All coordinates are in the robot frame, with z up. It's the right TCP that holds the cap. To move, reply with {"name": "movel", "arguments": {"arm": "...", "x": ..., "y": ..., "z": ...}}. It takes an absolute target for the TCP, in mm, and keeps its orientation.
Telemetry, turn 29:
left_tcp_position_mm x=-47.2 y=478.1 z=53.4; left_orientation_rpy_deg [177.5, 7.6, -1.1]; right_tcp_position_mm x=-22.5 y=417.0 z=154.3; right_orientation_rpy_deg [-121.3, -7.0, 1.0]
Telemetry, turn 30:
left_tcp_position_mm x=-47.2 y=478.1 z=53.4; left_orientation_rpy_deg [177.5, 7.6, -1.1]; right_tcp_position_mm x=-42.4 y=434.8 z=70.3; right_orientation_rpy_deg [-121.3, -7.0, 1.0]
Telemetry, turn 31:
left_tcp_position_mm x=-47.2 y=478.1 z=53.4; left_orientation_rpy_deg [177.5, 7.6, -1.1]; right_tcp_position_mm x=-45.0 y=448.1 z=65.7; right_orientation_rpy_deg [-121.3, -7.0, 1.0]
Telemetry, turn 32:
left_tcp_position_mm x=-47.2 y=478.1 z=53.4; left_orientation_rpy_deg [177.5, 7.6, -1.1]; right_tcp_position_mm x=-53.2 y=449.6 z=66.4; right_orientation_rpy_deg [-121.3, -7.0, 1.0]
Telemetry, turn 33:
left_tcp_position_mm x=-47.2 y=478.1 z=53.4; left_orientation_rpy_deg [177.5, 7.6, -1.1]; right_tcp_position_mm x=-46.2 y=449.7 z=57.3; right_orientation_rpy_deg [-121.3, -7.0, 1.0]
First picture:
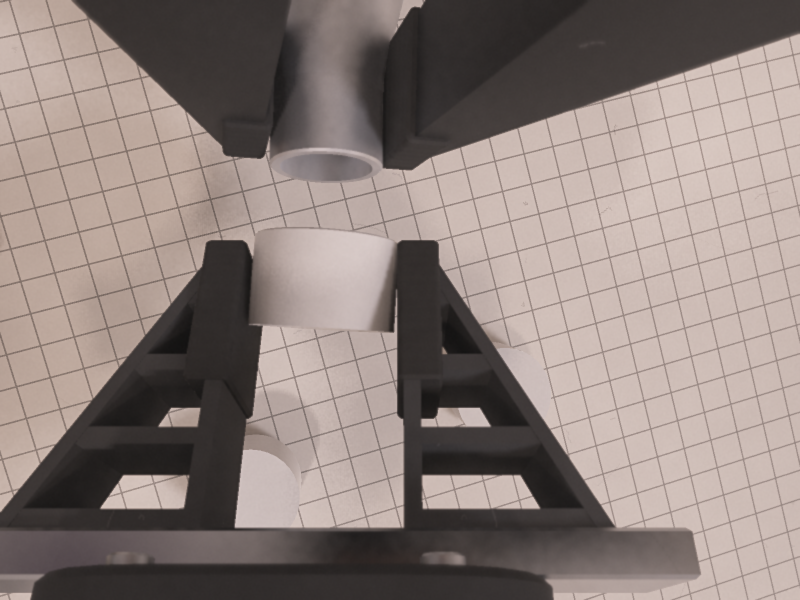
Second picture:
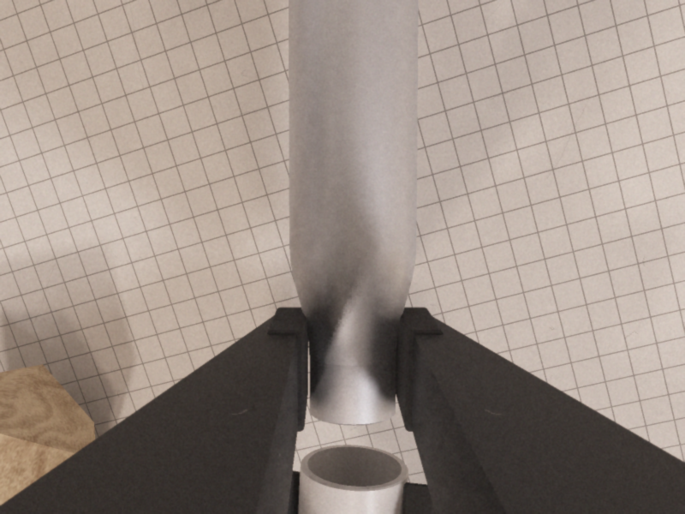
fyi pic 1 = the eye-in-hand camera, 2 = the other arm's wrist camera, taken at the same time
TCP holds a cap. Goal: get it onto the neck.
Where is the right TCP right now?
x=-46.2 y=449.7 z=57.3
